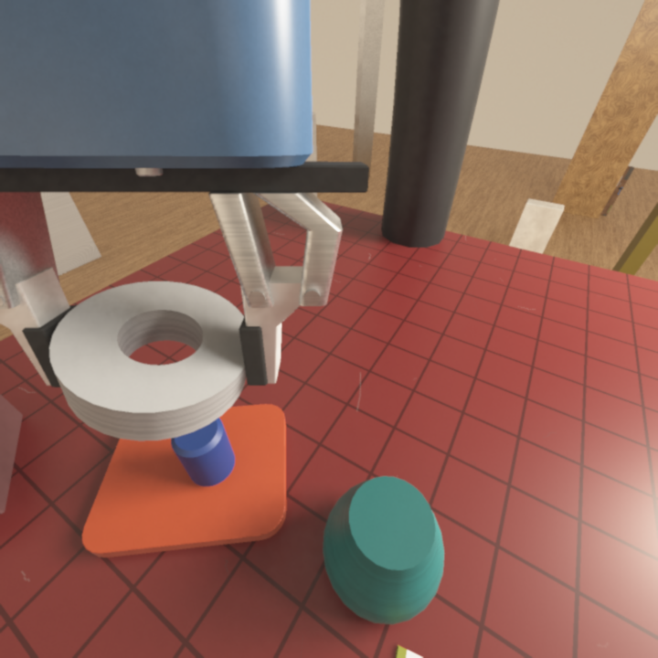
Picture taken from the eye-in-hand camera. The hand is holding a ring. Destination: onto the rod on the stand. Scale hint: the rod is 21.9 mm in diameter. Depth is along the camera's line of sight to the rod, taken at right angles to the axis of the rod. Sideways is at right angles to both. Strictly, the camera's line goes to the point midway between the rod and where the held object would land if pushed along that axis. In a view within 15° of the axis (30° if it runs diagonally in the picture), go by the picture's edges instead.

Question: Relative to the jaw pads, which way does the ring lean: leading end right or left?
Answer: left
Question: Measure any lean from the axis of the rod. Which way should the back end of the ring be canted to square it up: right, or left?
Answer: It should be canted left.
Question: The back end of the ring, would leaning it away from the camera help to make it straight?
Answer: Yes
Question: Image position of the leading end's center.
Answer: (164, 366)
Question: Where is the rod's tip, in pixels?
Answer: (196, 431)
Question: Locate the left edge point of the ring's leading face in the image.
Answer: (65, 395)
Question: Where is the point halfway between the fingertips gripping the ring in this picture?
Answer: (170, 371)
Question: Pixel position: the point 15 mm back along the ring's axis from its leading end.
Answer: (162, 335)
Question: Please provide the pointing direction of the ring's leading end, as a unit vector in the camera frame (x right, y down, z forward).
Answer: [-0.28, 0.70, 0.65]
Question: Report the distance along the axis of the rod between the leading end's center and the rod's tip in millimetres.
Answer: 41.5 mm
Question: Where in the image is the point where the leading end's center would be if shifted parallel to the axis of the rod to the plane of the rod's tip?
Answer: (196, 430)
